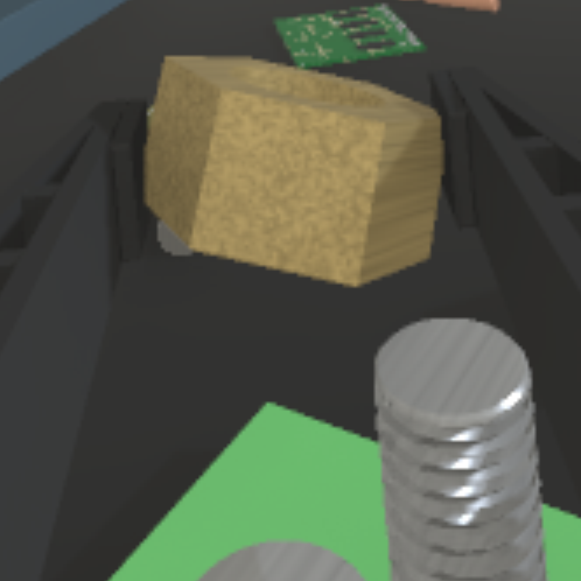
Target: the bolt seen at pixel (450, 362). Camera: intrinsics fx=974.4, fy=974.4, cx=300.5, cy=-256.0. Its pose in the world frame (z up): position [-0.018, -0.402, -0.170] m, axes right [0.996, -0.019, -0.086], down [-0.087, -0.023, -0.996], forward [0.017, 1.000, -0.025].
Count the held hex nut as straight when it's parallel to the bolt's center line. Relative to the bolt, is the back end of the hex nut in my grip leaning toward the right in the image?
Yes

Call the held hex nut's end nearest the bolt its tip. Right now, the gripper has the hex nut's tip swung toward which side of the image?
Left

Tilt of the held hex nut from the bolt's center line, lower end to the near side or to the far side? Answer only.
Near side

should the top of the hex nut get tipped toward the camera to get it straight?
yes

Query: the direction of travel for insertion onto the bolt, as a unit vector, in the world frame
[0.00, 0.00, -1.00]

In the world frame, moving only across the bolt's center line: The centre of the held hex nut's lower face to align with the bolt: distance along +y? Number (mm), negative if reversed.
0.1

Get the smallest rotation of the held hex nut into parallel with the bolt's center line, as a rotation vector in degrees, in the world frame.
[13, -16, 0]

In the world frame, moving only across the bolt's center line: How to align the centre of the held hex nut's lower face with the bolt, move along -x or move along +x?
+x

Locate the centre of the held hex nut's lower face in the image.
[280, 227]

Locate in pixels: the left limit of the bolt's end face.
[377, 368]

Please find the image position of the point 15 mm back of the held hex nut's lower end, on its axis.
[303, 102]

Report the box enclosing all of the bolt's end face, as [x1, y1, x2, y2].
[378, 317, 524, 414]

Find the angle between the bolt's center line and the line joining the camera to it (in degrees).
56°

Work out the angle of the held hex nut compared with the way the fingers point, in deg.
101°

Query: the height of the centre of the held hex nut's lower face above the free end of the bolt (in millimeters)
19.0 mm

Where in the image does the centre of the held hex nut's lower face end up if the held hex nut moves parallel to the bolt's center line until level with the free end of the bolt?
[293, 378]

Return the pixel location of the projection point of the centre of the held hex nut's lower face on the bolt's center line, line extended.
[437, 212]

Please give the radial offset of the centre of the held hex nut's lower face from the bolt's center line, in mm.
19.6 mm
